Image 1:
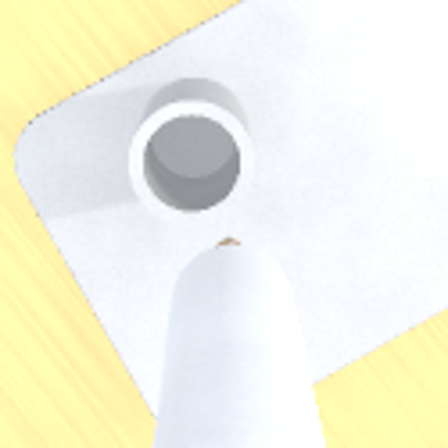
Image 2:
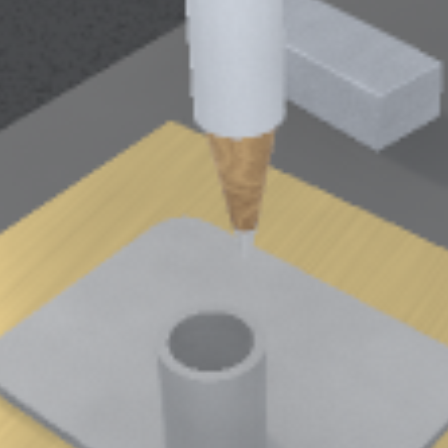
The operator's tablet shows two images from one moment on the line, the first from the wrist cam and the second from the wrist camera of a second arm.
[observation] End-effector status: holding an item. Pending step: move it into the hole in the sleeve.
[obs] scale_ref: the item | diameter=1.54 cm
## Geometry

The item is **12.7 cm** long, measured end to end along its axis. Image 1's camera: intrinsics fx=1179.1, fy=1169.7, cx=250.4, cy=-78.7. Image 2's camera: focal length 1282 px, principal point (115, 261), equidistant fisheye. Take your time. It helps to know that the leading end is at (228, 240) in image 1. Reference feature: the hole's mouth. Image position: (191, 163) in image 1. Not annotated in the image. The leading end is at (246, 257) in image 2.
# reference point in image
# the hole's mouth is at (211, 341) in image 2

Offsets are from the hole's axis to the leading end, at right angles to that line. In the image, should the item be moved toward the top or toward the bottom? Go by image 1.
Top

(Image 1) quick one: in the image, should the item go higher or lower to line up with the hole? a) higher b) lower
a
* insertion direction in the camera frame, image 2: [0.08, 0.76, 0.64]
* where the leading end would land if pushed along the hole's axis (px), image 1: (227, 219)

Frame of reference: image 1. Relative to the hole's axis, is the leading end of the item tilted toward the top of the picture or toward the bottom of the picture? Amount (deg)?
1° down
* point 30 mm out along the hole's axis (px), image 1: (187, 207)
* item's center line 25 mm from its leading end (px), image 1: (231, 288)

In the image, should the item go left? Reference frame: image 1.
Yes

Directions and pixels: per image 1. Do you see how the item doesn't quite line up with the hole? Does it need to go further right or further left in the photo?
It needs to go further left.
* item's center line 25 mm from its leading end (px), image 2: (241, 146)
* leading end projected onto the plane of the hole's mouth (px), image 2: (247, 308)
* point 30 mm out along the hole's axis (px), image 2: (205, 212)
